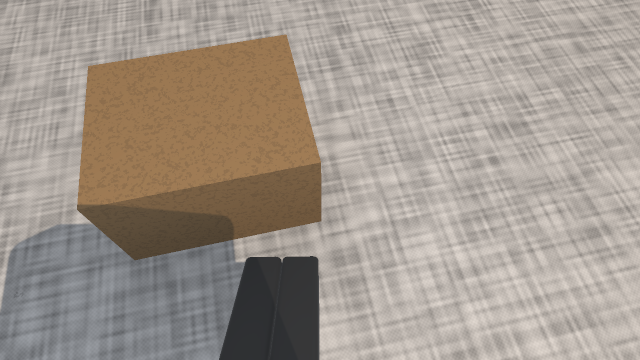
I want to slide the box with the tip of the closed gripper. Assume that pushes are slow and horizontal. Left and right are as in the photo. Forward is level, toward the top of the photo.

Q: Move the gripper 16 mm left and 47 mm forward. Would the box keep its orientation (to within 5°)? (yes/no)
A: no

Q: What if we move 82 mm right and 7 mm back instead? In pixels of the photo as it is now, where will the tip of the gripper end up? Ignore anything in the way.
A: (605, 308)

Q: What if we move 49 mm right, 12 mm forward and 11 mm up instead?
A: (477, 224)

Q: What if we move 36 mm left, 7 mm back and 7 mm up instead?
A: (129, 306)

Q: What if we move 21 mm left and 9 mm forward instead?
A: (207, 253)

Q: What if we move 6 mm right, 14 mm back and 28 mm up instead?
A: (302, 311)

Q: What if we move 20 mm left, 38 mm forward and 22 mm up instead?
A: (206, 118)
